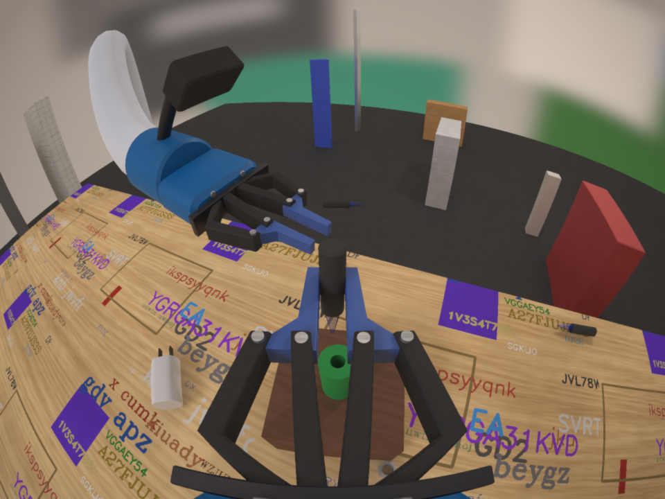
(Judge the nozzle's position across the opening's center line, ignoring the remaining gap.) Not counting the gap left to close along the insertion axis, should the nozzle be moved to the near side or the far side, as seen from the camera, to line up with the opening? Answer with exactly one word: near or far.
near
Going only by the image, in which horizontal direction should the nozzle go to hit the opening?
Rightward
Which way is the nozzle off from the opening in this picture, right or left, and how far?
Left, 2.0 mm
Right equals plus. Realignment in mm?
2.0 mm
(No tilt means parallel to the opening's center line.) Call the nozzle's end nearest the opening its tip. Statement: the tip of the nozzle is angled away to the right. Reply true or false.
false
